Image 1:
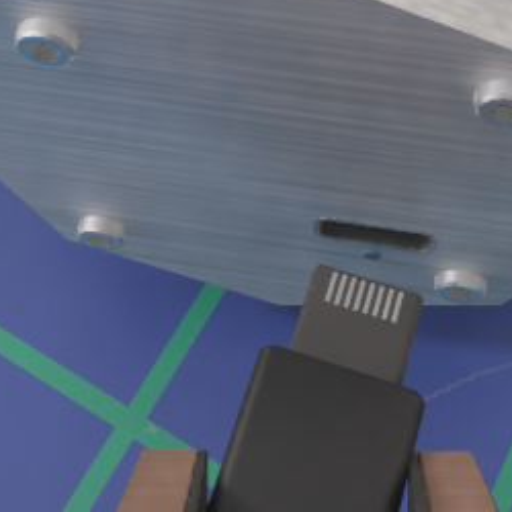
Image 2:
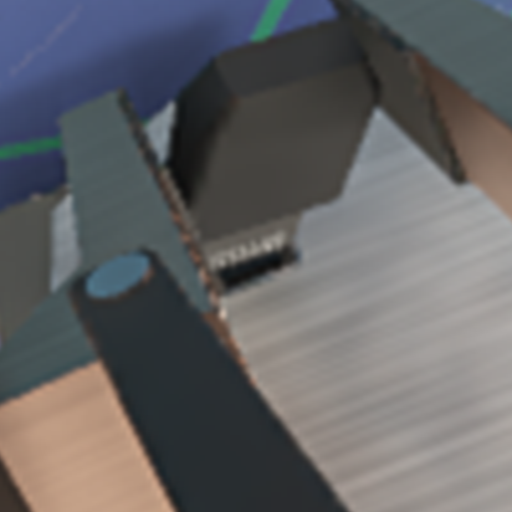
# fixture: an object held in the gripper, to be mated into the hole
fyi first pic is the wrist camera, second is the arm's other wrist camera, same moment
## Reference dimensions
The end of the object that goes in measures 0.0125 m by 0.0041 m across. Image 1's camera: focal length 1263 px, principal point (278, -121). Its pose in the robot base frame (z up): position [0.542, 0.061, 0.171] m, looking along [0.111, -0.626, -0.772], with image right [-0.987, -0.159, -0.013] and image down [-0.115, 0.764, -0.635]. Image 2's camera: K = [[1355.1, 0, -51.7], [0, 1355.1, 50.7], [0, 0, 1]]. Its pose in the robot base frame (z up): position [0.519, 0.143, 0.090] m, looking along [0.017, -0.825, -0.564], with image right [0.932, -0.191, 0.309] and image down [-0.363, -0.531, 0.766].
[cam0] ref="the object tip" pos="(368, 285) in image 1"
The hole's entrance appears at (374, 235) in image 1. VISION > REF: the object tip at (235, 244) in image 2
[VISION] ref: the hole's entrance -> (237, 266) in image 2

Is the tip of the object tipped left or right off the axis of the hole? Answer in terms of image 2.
Left
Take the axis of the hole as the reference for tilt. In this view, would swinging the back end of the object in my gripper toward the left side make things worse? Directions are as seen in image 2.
No
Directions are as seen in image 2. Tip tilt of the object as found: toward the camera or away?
As found, the tip is tilted 3.0° toward the camera.
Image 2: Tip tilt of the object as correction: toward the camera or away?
As correction, the tip should be tilted 3.0° away from the camera.
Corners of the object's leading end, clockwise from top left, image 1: (315, 261), (424, 294), (422, 309), (315, 276)
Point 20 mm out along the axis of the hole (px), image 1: (353, 413)
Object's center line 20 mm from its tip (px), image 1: (317, 465)
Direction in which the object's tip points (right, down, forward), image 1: [0.31, -0.73, 0.61]
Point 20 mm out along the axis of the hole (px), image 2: (233, 185)
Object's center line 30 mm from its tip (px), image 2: (279, 91)
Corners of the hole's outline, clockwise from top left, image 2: (174, 270), (282, 227), (300, 262), (191, 305)
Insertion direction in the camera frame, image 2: [0.19, 0.53, 0.83]
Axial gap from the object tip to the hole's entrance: 6 mm
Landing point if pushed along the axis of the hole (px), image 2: (236, 266)
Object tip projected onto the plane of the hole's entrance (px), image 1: (374, 235)
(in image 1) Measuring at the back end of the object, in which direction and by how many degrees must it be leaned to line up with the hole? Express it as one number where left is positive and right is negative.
-8.9°
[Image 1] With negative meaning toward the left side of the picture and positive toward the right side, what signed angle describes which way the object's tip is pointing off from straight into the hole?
+8.9°
